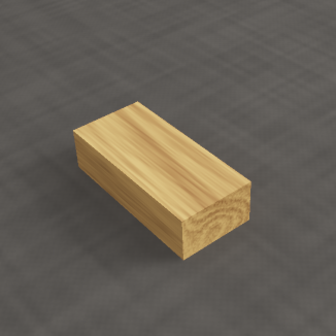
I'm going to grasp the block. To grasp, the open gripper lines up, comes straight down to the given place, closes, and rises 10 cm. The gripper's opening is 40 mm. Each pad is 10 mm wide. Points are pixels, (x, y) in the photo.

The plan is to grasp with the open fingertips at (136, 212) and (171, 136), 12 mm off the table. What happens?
A finger hits the block on the way in.
